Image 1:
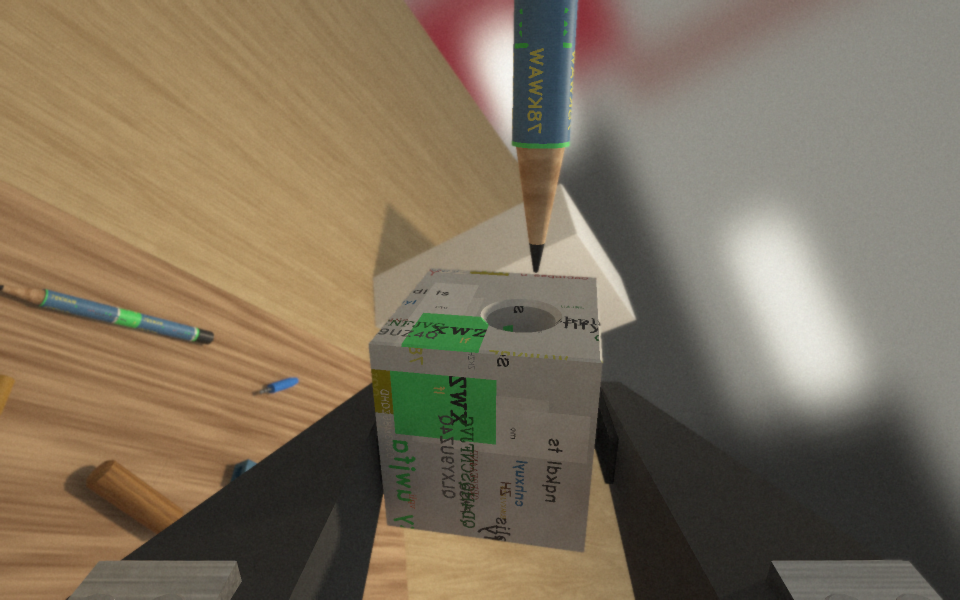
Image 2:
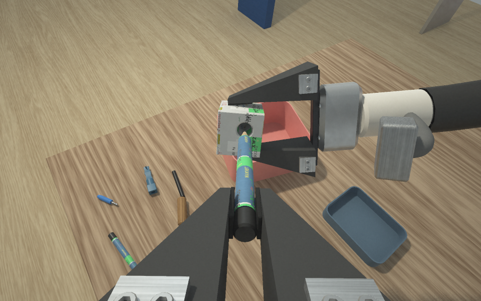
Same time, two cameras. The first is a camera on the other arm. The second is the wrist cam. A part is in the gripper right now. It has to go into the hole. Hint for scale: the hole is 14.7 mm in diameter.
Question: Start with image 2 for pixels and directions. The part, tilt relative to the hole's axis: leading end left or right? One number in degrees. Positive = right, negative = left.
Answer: 0

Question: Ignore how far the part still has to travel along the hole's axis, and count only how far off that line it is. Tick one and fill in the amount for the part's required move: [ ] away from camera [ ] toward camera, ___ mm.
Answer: Away from camera, 2.7 mm

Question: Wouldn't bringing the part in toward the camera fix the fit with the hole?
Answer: No

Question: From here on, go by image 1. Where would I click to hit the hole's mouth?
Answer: (521, 314)

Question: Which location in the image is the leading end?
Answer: (535, 271)

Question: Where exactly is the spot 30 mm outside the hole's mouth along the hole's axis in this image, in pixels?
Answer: (525, 169)

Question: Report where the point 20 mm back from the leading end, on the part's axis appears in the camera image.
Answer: (539, 171)

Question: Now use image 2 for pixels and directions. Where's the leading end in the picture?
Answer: (244, 131)

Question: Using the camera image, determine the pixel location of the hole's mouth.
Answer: (244, 130)

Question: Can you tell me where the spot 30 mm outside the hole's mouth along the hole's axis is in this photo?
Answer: (244, 142)

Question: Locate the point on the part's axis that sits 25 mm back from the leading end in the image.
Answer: (244, 141)

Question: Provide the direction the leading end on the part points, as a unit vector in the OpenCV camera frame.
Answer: [0.00, -0.40, 0.92]

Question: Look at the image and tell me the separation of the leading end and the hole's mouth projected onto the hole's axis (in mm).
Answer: 9.6

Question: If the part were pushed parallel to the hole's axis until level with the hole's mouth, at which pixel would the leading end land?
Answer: (244, 127)

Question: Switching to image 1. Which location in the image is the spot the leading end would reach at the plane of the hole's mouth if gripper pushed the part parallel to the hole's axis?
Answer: (534, 315)
